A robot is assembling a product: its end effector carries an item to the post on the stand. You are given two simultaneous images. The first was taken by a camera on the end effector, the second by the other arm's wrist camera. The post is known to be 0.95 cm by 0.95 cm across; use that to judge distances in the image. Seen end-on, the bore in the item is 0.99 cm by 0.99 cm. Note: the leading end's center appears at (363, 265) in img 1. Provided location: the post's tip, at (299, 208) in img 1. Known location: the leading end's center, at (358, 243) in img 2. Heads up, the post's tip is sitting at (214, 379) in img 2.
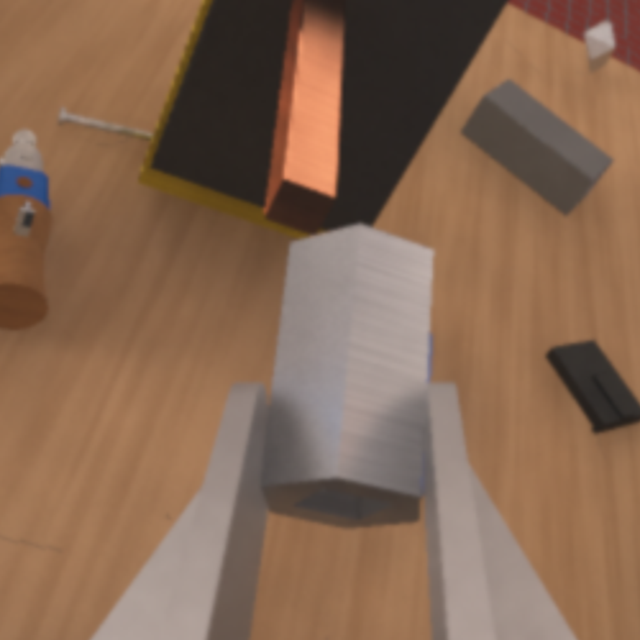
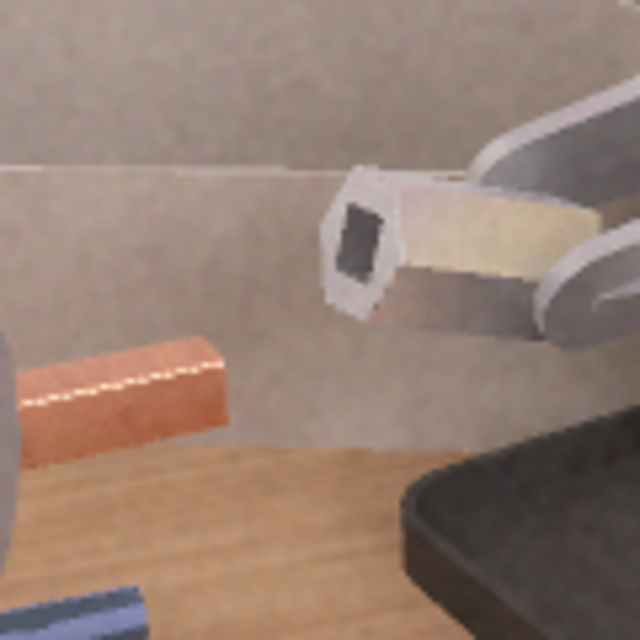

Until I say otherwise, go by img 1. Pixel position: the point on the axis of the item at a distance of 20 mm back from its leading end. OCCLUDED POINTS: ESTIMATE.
(351, 393)
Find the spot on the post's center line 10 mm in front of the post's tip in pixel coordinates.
(296, 247)
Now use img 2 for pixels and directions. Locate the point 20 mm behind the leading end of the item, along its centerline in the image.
(475, 258)
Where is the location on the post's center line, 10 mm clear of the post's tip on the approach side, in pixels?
(285, 364)
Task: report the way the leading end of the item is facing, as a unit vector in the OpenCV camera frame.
[-0.84, -0.11, -0.54]
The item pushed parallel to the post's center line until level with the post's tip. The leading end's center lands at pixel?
(192, 274)
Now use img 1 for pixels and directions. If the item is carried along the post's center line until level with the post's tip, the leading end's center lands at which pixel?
(365, 165)
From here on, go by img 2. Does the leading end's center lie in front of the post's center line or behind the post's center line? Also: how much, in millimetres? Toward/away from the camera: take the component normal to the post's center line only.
Behind, 1 mm
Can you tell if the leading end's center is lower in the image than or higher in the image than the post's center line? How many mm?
Higher, 14 mm
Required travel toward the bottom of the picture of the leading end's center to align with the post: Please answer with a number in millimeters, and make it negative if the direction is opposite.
14
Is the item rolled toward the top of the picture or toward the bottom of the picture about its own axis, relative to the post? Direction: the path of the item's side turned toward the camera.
Up
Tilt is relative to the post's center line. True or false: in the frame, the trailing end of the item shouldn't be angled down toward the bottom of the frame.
True
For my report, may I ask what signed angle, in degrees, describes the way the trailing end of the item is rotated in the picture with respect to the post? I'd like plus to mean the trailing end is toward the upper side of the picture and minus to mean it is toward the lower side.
-15°
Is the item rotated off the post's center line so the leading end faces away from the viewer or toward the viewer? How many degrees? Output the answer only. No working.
Toward, 11 degrees
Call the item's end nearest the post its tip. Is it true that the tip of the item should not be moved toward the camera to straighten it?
Yes
